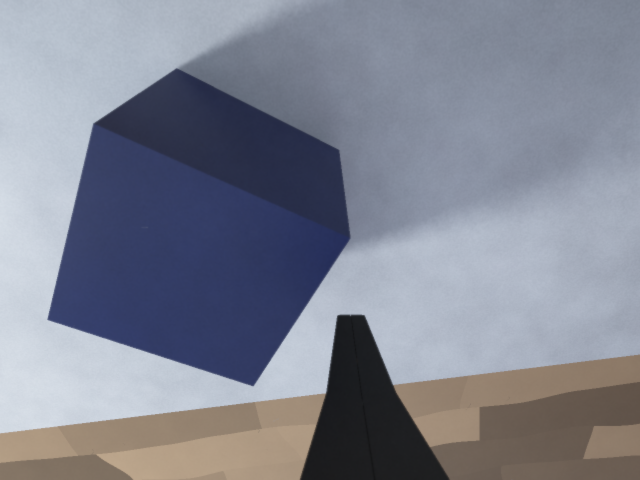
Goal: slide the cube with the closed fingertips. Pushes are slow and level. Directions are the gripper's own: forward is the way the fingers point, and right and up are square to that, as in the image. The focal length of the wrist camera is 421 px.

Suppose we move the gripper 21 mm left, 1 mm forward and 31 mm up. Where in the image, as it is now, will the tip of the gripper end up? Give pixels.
(273, 232)

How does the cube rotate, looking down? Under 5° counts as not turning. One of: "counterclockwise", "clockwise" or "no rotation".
counterclockwise
